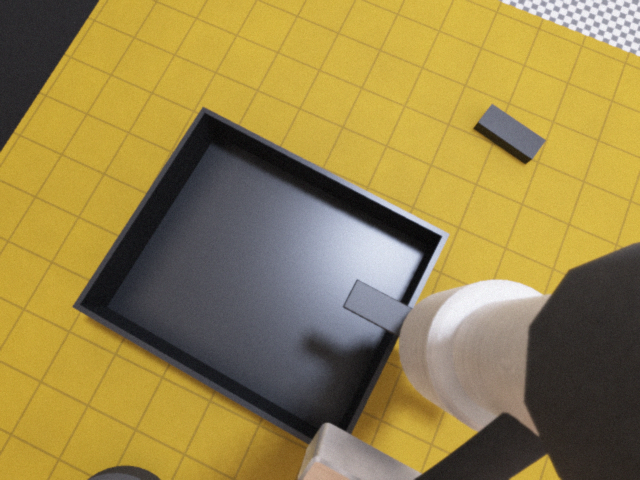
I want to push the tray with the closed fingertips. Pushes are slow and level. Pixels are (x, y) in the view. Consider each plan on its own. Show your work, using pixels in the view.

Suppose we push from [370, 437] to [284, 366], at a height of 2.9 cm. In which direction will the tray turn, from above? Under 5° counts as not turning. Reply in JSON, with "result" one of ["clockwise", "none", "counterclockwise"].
Center of mass: [269, 274]
Looking along the push, its line passes 4.6 cm left of the center of mass.
Pushing on the left turns it clockwise.
Answer: {"result": "clockwise"}

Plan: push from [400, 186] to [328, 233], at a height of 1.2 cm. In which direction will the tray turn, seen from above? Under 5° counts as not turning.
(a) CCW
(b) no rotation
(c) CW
Center of mass: [269, 274]
Looking along the push, its line passes 0.2 cm right of the center of mass.
That leaves almost no lever to turn it.
Answer: b

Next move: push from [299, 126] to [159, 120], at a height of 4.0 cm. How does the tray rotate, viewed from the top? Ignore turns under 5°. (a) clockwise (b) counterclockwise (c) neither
Center of mass: [269, 274]
Looking along the push, its line passes 11.7 cm right of the center of mass.
Pushing on the right turns it counterclockwise.
Answer: b

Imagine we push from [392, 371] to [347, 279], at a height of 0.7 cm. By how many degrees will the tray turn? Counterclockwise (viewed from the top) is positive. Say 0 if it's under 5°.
Center of mass: [269, 274]
Looking along the push, its line passes 5.6 cm right of the center of mass.
Pushing on the right turns it counterclockwise.
Answer: 15

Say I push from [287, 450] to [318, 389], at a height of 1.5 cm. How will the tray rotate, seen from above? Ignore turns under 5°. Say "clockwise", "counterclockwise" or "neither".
Center of mass: [269, 274]
Looking along the push, its line passes 7.7 cm right of the center of mass.
Pushing on the right turns it counterclockwise.
Answer: counterclockwise
